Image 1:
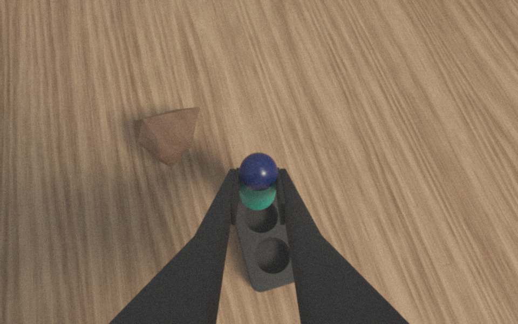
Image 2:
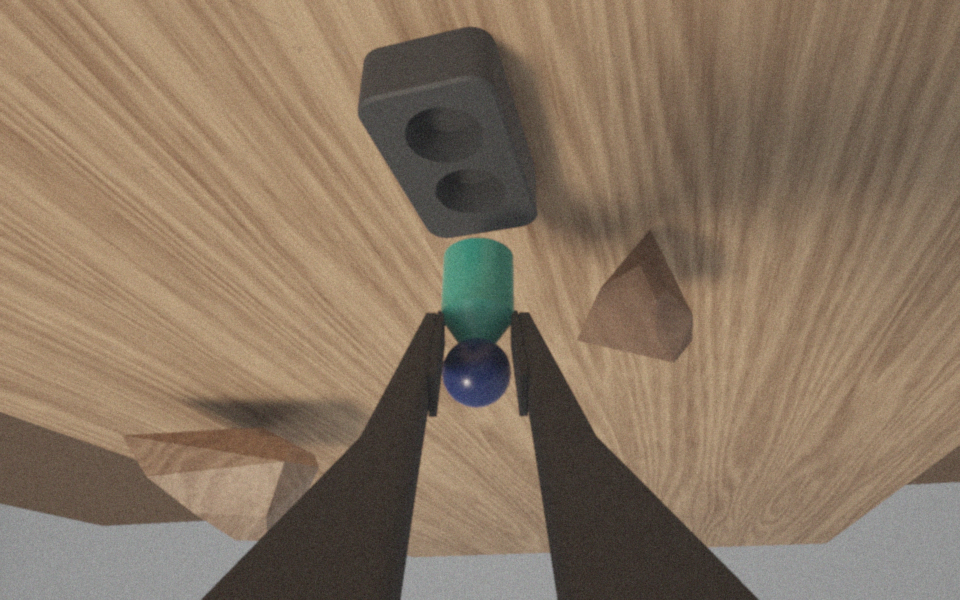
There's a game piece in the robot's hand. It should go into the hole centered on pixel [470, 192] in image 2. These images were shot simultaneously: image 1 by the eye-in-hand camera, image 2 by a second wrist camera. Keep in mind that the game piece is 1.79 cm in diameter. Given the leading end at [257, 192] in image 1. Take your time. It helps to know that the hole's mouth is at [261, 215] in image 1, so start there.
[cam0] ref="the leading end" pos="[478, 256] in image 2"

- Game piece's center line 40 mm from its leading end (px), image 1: [258, 165]
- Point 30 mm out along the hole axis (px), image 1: [262, 199]
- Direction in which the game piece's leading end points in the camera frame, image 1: [-0.02, 0.35, 0.94]
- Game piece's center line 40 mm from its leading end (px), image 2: [476, 403]
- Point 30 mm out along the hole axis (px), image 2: [469, 294]
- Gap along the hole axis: 0.014 m
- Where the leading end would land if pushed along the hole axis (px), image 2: [478, 211]
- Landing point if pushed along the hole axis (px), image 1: [257, 200]
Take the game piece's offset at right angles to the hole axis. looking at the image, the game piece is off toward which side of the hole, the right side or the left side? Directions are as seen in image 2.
the right side
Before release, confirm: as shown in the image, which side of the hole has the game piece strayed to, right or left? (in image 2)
Right
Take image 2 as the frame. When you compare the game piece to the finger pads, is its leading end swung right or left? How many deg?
Right, 1°
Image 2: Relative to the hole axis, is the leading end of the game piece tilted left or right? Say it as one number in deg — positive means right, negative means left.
+1
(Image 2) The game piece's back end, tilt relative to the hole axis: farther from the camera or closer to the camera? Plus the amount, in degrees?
Closer, 2°
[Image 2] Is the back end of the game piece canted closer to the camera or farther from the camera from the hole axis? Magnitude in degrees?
Closer, 2°
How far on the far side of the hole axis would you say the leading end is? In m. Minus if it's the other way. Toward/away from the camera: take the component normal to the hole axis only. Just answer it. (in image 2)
+0.008
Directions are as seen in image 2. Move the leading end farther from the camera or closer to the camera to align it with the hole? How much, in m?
Closer, 0.008 m
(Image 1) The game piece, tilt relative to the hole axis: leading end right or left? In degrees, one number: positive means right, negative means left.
-1
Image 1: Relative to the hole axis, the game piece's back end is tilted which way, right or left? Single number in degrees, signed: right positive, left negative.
+1
